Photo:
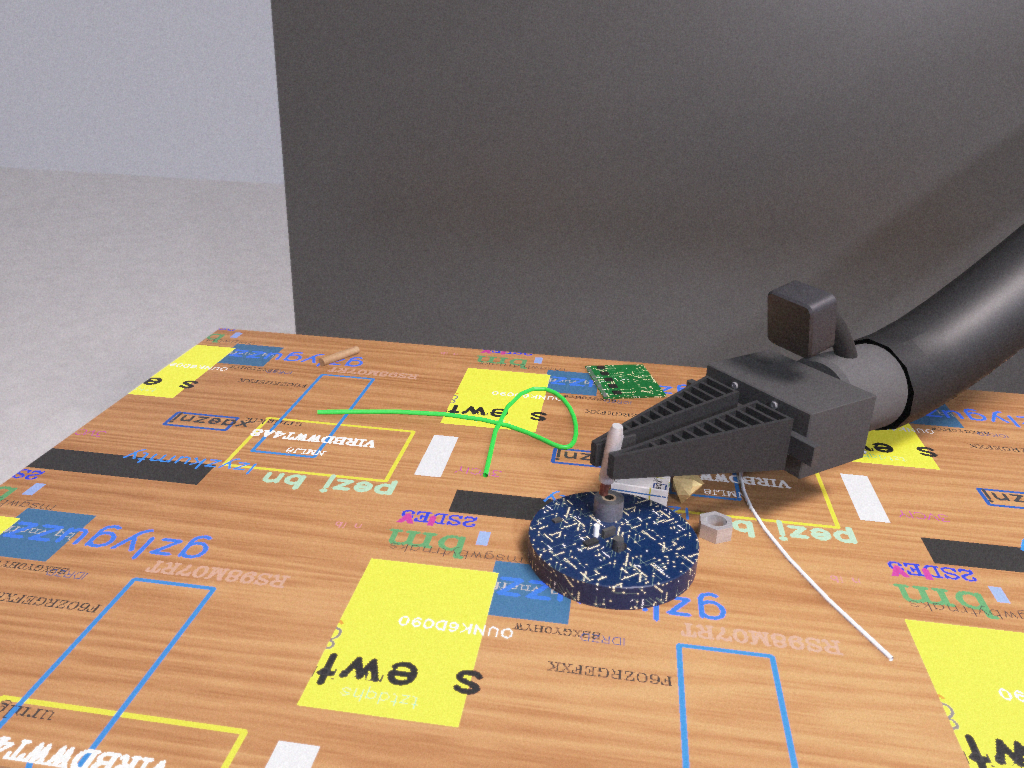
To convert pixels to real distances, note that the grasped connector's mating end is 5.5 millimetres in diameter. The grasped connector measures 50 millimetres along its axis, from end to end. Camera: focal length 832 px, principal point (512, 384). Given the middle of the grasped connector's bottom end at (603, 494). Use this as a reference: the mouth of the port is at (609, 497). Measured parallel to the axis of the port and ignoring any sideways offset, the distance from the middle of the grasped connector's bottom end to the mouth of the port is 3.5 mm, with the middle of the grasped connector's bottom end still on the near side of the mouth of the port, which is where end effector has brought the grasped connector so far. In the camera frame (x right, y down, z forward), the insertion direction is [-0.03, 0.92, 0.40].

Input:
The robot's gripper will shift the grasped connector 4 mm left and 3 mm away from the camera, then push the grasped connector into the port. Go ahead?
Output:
No. That move goes the wrong way. Tilt the grasped connector's tail end 5° left and 7° away from the camera, pivoting on its tip. Move the grasped connector 4 mm right and 3 mm away from the camera. Then guide it straight in.
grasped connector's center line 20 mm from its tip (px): (608, 467)
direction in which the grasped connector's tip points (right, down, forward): [-0.11, 0.85, 0.51]
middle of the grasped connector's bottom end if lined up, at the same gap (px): (609, 492)
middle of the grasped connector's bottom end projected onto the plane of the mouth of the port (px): (602, 499)
